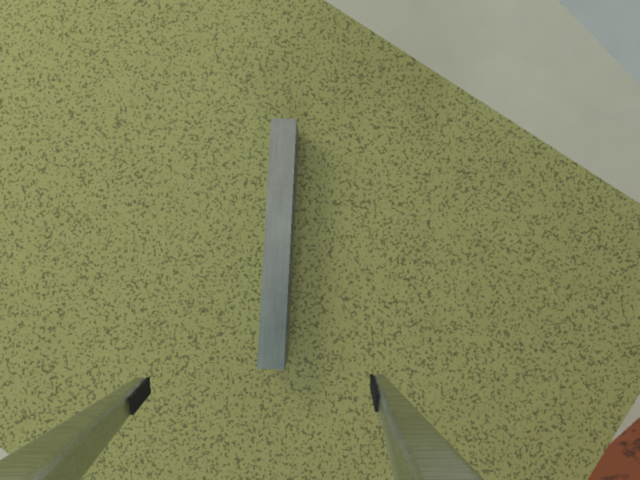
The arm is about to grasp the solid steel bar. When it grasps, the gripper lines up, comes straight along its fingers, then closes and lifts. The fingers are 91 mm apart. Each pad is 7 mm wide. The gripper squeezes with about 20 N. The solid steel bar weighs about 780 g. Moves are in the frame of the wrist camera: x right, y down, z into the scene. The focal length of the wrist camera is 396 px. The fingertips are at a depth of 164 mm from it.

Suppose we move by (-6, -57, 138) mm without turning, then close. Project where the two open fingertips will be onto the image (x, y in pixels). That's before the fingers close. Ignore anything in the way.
(220, 243) and (339, 241)

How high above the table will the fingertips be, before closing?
12 mm

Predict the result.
It's held firmly, and lifts cleanly.

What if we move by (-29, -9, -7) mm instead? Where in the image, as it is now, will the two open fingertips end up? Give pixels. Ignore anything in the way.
(71, 367) and (299, 364)

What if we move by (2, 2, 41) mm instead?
(189, 360) and (364, 358)

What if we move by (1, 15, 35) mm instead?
(183, 388) and (364, 386)

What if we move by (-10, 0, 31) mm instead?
(157, 361) and (341, 359)

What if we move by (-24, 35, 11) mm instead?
(106, 456) and (312, 453)

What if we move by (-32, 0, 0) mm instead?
(73, 384) and (292, 381)

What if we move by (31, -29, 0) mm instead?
(225, 314) and (445, 311)

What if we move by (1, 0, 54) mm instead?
(194, 348) and (359, 346)
